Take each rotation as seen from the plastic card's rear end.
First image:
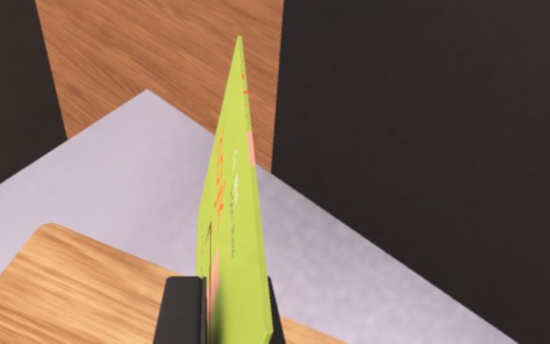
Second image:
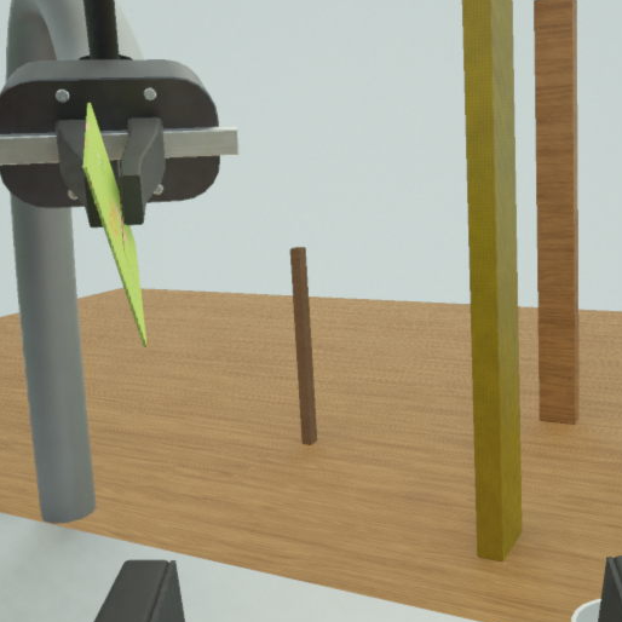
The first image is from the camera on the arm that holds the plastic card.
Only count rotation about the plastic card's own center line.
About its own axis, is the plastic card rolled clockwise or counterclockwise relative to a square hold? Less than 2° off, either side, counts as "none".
Clockwise
